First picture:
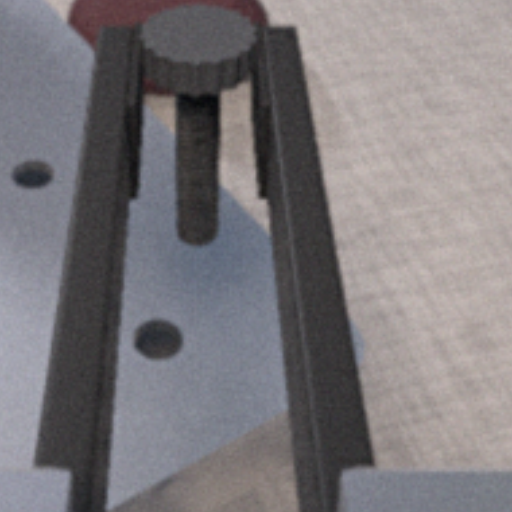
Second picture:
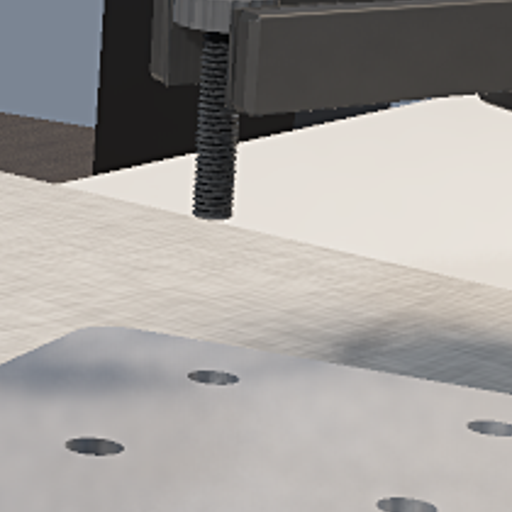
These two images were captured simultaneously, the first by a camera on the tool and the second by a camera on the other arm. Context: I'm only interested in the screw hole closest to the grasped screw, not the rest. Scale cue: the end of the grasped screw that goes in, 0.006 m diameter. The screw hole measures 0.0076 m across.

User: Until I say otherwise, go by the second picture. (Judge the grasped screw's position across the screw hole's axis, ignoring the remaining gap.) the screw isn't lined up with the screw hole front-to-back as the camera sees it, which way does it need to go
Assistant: forward, toward the camera

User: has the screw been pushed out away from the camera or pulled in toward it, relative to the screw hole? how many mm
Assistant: pushed out away from the camera, 3.9 mm

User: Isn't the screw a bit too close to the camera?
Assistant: No

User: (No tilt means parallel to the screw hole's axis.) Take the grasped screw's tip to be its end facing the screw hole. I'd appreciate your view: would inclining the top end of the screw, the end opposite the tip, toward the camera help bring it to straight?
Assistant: No

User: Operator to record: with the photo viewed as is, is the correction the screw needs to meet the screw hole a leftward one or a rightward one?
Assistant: Rightward
